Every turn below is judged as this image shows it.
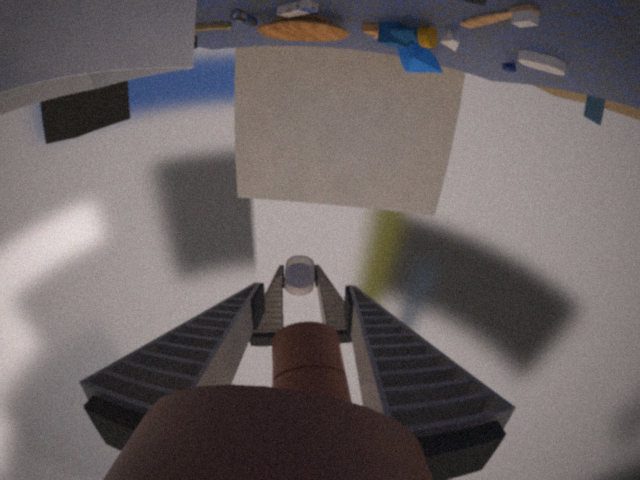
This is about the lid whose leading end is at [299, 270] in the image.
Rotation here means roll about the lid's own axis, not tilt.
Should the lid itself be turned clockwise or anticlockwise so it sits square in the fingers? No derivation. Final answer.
Anticlockwise
